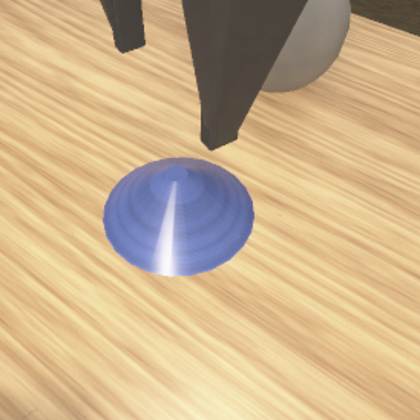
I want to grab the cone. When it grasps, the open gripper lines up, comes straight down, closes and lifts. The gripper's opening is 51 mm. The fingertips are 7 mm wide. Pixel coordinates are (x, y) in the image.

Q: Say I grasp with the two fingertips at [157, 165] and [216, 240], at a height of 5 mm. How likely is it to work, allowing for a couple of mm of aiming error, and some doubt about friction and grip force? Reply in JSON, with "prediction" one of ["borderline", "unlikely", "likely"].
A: {"prediction": "unlikely"}
